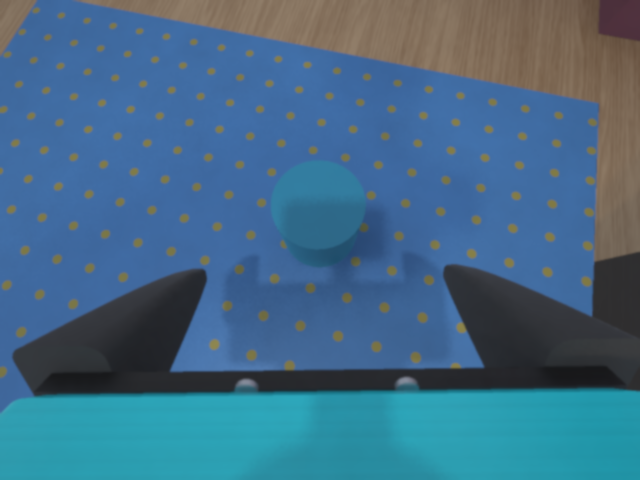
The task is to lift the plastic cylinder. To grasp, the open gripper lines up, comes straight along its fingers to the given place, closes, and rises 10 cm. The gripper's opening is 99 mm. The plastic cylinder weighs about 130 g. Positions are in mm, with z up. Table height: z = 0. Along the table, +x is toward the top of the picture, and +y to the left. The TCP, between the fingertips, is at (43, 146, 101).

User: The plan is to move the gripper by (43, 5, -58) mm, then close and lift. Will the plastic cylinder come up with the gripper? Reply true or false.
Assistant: true

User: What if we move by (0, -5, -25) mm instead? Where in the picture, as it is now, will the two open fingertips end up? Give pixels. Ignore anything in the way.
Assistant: (235, 282) and (434, 279)

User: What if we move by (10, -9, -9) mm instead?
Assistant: (236, 255) and (454, 251)

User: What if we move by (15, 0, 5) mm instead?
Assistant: (205, 238) and (444, 233)

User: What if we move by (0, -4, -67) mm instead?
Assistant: (252, 290) and (409, 288)

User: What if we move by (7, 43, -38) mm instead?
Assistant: (155, 272) and (336, 269)

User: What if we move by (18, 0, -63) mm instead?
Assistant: (246, 260) and (402, 258)

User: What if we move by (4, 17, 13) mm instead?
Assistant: (150, 258) and (409, 254)
